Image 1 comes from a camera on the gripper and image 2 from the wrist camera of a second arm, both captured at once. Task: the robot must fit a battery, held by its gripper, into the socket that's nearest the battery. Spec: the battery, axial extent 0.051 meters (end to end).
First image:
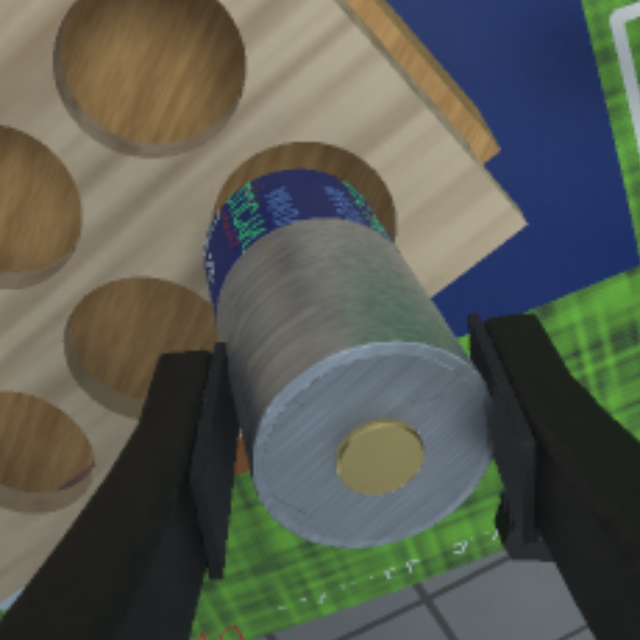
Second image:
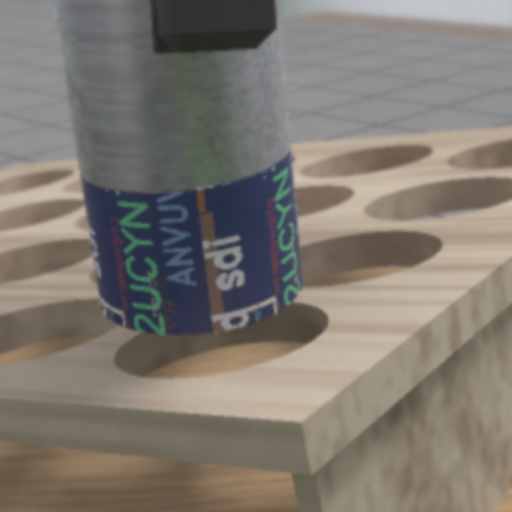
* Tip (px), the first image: [292, 252]
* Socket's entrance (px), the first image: [304, 228]
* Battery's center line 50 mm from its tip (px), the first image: [378, 454]
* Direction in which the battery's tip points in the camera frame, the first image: [-0.23, -0.32, 0.92]
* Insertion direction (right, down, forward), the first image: [-0.07, -0.37, 0.93]
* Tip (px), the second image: [201, 292]
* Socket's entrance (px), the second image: [221, 337]
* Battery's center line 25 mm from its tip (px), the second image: [178, 103]
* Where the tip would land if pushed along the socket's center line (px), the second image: [210, 335]
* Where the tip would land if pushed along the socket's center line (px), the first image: [292, 234]
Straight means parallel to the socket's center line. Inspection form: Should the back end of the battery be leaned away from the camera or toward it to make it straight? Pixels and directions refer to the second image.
The back end should be leaned 9° away from the camera.
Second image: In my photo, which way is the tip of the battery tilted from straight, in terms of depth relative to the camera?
Away from the camera
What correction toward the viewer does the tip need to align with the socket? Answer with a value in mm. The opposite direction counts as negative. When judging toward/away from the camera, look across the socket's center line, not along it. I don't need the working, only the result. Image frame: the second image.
2
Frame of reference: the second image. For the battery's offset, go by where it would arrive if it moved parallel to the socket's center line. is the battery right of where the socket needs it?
no
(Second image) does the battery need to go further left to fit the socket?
no
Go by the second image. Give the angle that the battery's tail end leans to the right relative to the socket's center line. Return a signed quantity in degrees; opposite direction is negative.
4
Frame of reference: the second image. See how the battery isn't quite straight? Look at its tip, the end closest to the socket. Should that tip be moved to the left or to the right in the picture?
Right
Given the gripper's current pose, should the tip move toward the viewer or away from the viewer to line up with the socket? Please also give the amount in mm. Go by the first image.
Toward, 1 mm
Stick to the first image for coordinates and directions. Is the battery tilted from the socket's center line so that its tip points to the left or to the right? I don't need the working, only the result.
Left
